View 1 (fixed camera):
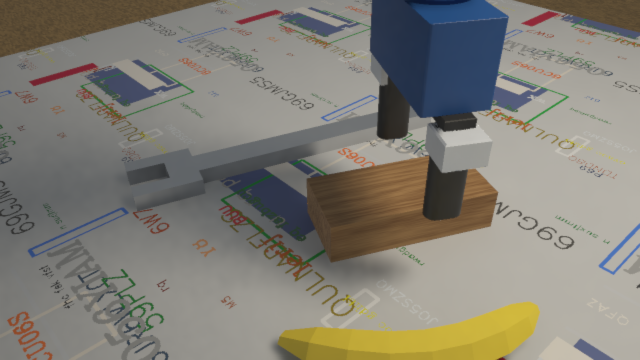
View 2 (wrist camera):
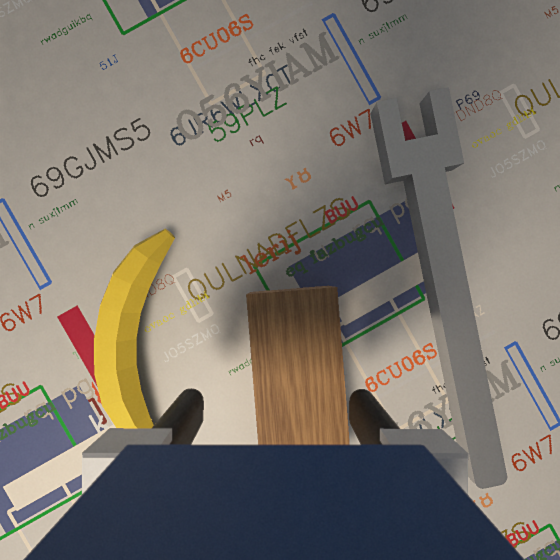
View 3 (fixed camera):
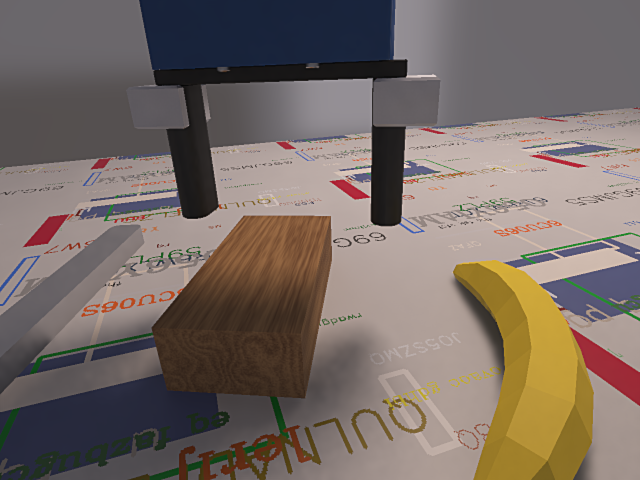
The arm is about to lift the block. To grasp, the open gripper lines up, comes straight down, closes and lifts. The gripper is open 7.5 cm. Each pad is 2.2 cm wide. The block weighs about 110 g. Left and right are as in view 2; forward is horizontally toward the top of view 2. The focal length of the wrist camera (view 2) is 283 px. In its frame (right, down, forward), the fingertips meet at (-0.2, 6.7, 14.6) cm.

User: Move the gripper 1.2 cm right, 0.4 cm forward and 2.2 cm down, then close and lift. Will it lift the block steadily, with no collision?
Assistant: No.

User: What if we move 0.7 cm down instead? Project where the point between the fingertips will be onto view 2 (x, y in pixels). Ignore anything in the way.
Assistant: (276, 403)

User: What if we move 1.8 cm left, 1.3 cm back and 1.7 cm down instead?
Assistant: (245, 418)

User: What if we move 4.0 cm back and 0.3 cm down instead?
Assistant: (276, 481)

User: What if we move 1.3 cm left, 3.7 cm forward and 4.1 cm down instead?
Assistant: (257, 324)
